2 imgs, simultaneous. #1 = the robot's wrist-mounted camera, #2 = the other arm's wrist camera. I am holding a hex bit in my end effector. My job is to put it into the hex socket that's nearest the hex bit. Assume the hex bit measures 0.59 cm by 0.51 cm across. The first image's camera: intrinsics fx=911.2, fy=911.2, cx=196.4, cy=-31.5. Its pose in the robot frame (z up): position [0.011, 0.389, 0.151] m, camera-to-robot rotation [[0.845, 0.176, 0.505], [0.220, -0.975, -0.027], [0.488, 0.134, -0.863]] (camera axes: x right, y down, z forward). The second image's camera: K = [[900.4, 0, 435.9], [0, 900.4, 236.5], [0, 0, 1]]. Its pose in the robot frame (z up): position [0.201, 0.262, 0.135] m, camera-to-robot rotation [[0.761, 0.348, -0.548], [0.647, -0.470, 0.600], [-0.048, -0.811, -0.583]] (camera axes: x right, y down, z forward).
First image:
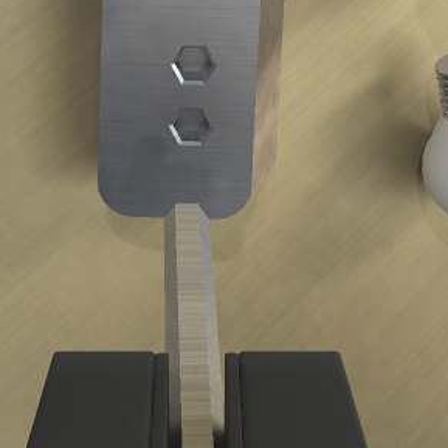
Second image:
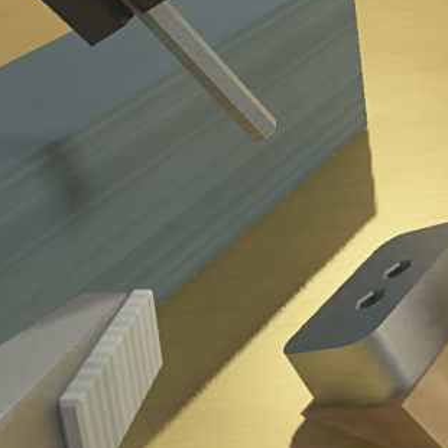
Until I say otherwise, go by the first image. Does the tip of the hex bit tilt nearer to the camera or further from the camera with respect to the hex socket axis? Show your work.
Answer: If it were straight, the hex bit would be seen about 23° from end-on
It's seen about 40° from end-on
Its tail end leans 40 - 23 = 17° further from the camera, so its tip points nearer to the camera
=> Nearer
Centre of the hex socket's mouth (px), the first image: (191, 126)
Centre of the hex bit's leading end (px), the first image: (186, 217)
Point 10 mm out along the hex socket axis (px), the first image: (191, 145)
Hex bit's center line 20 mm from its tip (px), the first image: (191, 338)
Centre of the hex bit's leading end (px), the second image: (267, 132)
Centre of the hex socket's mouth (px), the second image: (370, 298)
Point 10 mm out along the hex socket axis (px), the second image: (346, 258)
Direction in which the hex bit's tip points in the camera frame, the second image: [0.55, 0.64, 0.53]
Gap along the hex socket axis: 39.5 mm
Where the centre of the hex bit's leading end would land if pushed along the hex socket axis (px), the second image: (367, 299)
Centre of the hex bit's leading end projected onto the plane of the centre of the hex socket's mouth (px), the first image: (186, 125)

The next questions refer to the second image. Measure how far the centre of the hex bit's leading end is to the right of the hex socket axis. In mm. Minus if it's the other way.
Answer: -0.5

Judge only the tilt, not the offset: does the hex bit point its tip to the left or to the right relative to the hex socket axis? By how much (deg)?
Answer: 11 deg right

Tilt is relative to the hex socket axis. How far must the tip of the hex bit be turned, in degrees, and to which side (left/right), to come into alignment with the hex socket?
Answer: 11 degrees, left

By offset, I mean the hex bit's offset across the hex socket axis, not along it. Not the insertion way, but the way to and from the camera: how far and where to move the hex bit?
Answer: 0.7 mm closer to the camera

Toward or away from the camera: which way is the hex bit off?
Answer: Away from the camera
